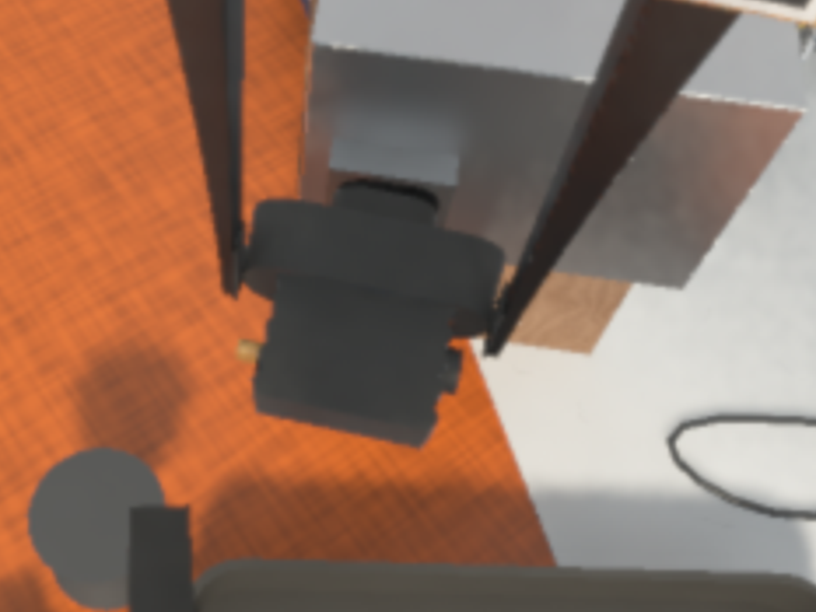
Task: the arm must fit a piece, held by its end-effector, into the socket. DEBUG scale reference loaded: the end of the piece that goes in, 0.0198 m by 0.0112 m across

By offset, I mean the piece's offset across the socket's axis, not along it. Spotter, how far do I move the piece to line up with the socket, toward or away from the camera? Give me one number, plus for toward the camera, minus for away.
-5.5 mm
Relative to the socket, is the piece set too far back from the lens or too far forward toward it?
Too far forward toward the lens, 5.5 mm.
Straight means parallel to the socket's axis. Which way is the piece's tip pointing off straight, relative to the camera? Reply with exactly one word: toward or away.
toward
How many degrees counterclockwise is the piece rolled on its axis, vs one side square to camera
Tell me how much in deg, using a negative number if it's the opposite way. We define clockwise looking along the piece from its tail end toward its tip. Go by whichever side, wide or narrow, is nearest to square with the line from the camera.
0
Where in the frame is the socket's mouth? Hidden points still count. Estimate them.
x=387, y=199
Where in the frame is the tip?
x=384, y=204
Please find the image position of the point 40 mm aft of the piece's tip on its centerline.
x=342, y=410
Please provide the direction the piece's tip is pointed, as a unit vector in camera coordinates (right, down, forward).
[0.21, -0.89, 0.40]
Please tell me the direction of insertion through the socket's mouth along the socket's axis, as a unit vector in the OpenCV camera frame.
[0.14, -0.83, 0.53]
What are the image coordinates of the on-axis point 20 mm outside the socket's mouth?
x=377, y=289
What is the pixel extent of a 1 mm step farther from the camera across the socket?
2.9
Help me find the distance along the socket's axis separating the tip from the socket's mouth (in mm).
4.9 mm
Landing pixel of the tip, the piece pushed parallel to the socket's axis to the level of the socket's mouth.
x=387, y=182
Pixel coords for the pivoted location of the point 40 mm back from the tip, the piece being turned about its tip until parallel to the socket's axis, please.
x=361, y=402
